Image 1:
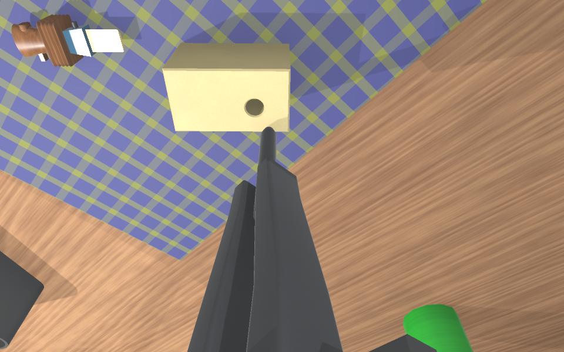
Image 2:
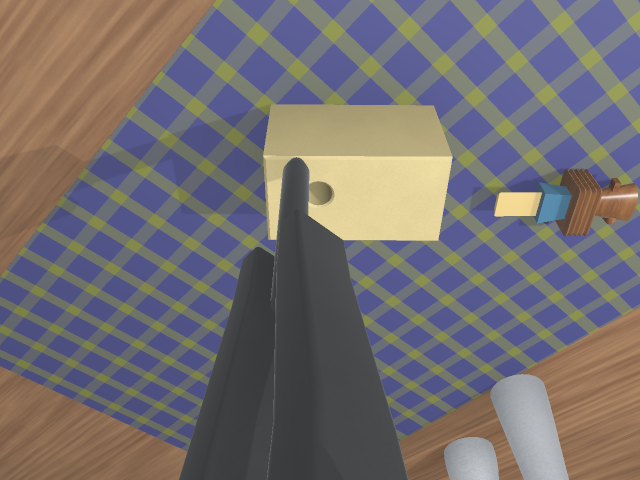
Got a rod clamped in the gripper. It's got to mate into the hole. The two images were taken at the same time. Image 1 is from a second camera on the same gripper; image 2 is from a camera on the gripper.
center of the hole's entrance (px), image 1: [254, 107]
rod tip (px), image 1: [268, 130]
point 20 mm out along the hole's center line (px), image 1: [252, 125]
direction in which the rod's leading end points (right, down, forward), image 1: [0.00, -0.62, 0.79]
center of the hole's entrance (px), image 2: [318, 194]
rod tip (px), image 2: [296, 164]
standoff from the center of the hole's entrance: 1.5 mm
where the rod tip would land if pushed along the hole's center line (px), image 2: [296, 162]
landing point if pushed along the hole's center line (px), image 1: [268, 129]

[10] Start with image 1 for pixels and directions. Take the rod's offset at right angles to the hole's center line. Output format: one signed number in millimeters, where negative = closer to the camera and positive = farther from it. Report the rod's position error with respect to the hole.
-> 13.5

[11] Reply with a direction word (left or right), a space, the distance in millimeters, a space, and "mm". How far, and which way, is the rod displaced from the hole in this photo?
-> right 9.6 mm

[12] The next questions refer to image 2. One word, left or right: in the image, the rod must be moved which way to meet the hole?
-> right

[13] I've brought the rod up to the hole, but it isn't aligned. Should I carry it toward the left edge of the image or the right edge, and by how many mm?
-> The right edge, 8.5 mm

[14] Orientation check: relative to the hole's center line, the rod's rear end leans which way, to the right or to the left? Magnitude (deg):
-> 0°
